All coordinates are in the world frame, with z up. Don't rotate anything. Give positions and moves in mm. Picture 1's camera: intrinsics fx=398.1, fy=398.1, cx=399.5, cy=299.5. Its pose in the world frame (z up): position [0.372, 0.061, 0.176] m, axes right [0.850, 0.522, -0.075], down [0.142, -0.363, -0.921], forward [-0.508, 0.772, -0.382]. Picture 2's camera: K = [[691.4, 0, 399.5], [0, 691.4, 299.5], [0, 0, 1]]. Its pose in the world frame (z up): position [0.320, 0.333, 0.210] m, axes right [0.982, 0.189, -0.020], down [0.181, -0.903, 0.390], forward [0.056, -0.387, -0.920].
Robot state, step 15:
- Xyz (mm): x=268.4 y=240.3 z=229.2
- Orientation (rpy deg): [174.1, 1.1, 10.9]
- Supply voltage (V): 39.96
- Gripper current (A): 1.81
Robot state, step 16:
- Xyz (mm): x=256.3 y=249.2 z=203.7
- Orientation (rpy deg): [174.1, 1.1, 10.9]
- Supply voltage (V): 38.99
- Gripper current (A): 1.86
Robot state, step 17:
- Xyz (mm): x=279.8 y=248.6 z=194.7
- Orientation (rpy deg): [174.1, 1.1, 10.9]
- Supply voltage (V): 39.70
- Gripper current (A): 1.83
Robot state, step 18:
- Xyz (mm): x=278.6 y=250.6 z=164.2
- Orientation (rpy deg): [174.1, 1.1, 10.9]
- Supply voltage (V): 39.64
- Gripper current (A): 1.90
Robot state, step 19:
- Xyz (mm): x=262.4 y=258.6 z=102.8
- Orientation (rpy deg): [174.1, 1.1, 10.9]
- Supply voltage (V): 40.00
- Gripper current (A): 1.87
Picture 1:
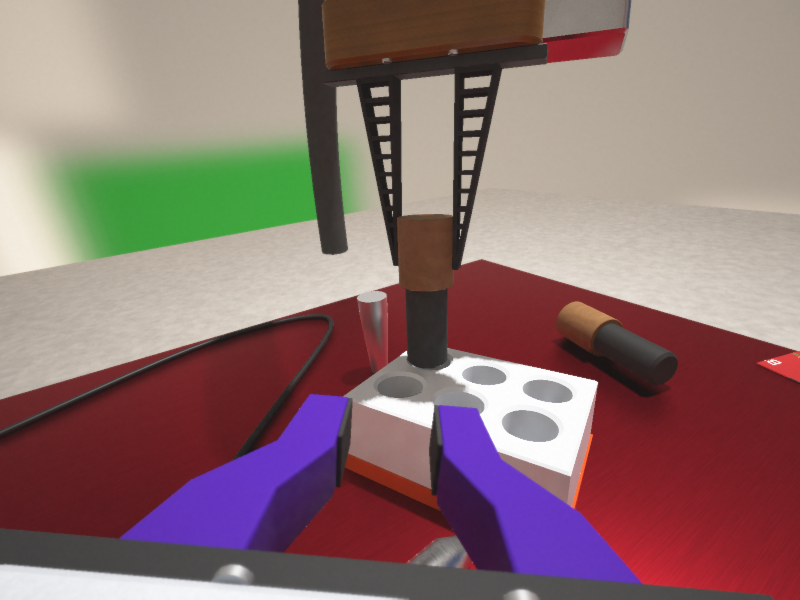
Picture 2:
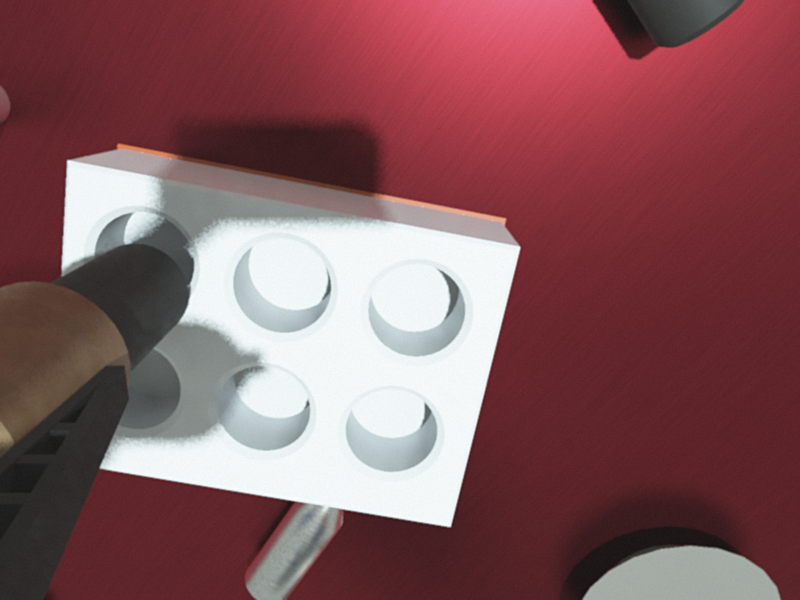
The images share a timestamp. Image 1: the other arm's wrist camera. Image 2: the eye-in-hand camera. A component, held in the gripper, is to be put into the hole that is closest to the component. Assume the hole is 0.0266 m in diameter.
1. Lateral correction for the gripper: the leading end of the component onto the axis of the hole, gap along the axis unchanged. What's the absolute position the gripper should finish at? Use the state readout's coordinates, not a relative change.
x=260.9 y=264.9 z=102.1
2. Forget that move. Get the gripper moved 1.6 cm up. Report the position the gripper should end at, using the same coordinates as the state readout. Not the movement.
x=262.4 y=258.6 z=118.8
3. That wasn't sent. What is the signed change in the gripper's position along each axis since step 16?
x=6.1 y=9.4 z=-100.9
